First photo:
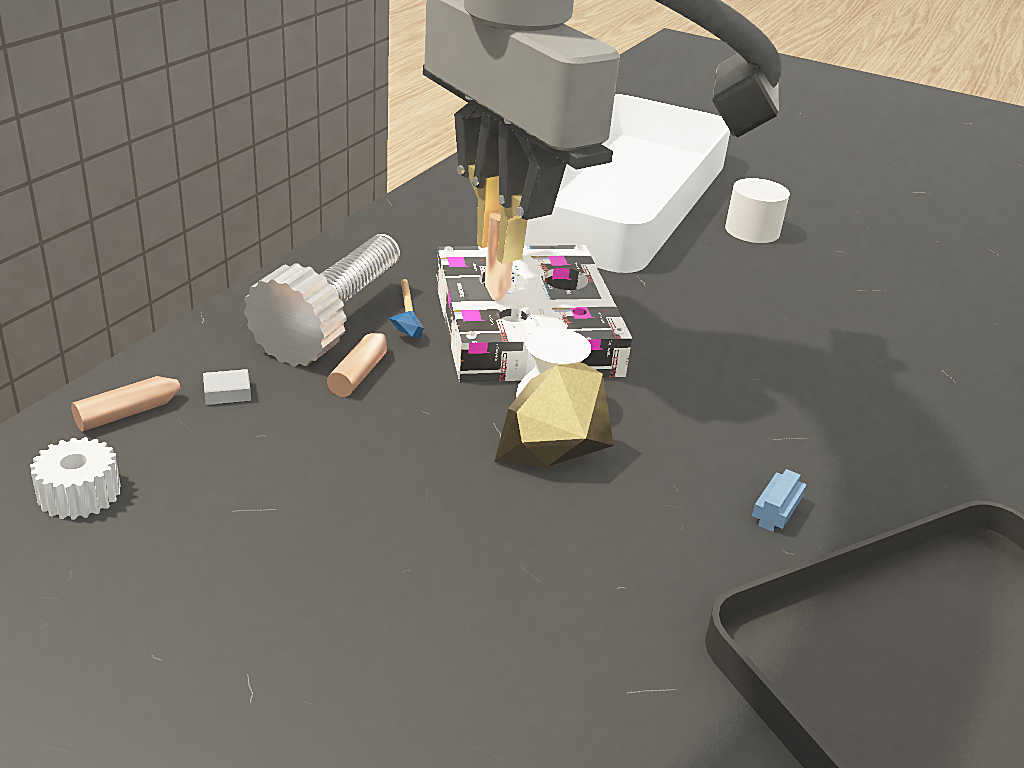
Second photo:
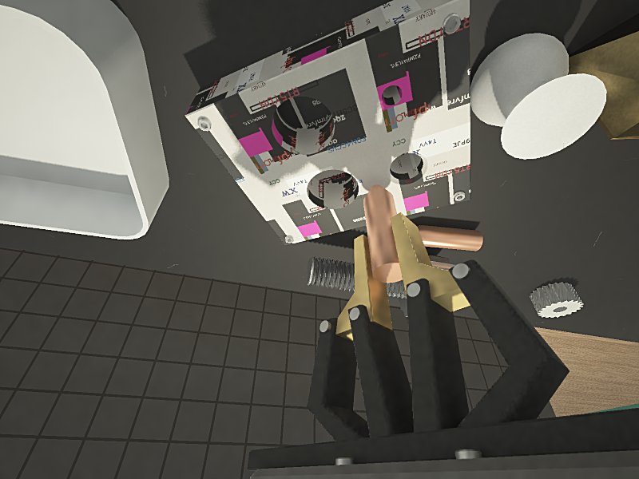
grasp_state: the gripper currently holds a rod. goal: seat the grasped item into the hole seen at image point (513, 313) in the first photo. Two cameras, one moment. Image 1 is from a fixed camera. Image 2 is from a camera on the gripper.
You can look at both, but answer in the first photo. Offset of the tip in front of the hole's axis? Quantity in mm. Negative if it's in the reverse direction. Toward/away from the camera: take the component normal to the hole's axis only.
-13.9
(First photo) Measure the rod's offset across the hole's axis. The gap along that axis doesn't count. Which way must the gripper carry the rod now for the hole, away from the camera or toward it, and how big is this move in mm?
Toward the camera, 13.9 mm.
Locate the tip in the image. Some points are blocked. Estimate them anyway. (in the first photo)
[496, 298]
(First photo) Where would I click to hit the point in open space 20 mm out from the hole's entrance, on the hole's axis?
[516, 279]
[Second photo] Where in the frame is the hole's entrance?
[407, 169]
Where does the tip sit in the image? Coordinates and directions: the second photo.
[376, 188]
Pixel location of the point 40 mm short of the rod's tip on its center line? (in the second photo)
[388, 256]
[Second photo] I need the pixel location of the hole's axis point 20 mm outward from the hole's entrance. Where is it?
[415, 199]
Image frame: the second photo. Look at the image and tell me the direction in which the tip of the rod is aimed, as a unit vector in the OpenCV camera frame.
[0.00, -0.77, 0.63]
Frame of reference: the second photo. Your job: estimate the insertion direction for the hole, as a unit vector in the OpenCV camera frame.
[0.00, -0.77, 0.63]
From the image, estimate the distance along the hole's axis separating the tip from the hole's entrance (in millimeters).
0.1 mm
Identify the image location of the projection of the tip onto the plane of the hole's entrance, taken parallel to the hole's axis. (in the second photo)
[376, 188]
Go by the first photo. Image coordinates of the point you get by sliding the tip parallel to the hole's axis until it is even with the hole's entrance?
[496, 298]
